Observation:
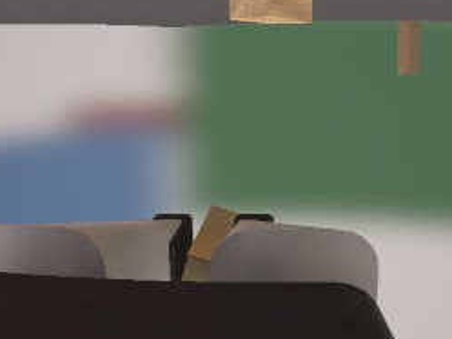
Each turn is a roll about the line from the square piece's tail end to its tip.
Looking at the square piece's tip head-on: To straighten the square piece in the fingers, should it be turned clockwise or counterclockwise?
clockwise
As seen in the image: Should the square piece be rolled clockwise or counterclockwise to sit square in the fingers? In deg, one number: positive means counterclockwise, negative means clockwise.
18
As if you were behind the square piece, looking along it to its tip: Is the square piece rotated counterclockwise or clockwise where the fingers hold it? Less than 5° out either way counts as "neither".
clockwise
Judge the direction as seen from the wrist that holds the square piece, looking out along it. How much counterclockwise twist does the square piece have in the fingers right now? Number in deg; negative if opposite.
-18
